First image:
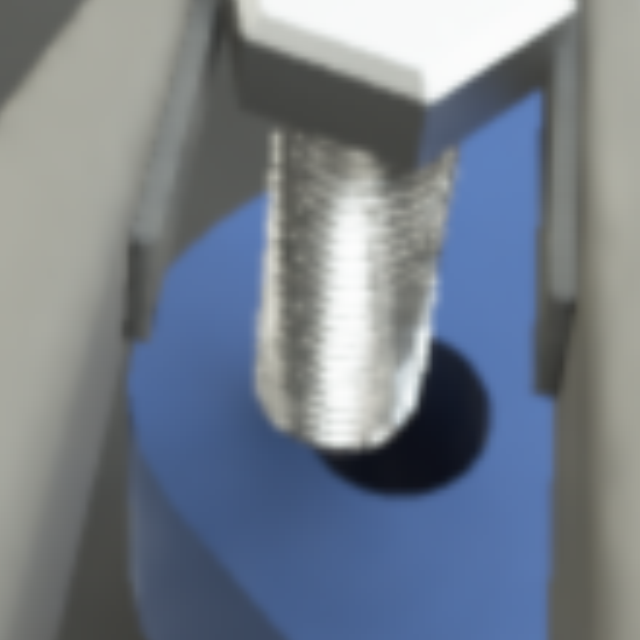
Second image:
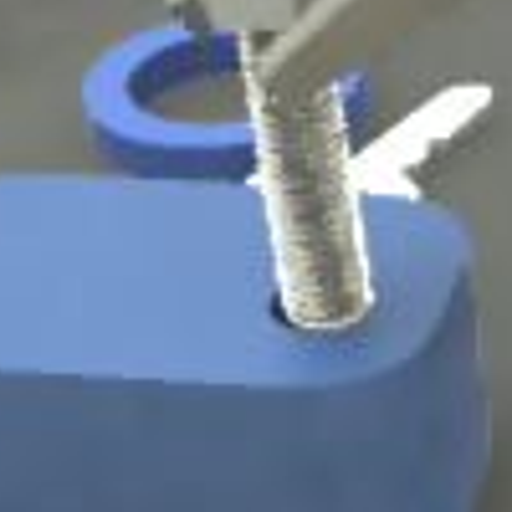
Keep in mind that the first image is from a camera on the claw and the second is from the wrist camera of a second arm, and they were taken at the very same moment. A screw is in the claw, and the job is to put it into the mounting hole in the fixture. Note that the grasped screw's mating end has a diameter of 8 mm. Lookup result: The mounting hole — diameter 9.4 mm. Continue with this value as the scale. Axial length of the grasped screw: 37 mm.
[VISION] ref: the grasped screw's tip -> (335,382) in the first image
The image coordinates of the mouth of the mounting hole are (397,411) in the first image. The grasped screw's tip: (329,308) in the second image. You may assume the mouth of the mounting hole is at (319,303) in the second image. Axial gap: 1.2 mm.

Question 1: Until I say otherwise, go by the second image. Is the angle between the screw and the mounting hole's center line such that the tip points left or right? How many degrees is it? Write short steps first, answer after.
Tip at (329,308)
20 mm back along its center line: (296,112)
If it were straight, that would be at (296,112)
The difference has a component of 0.0 px right
At about 11.62 px/mm, that's 0.0 / 11.62 = 0.0 mm
Its top leans asin(0.0 / 20) = 0° that way
Final answer: 0 degrees
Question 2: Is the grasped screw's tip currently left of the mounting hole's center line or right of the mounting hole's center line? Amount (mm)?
right, 0.8 mm
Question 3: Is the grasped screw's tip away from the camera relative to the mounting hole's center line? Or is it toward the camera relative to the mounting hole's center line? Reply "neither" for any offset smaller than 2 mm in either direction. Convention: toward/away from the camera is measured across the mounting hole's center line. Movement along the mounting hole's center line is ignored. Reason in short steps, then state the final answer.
The second image: tip at (329,308), mounting hole at (319,303)
The first image: tip at (335,382), mounting hole at (397,411)
Let g be the gap along the axis, d the offset away from the second image's camera, and s the offset to the right in the second image
s ≈ 0.8 mm
In the second image it looks -0.6 mm out along the axis: 0.85 g + 0.53 d = -0.6
In the first image it looks -3.2 mm across the axis (right is positive): 0.93 d - 0.36 s = -3.2
Solving: g = 1.2 mm, d = -3.1 mm
Final answer: toward
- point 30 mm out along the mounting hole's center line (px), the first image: (458,71)
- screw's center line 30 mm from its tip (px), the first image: (382,32)
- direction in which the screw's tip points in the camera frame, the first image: [-0.12, 0.58, 0.81]
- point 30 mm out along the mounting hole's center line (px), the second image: (268,4)
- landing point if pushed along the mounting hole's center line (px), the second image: (331,320)
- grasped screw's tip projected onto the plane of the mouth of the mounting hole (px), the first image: (334,394)
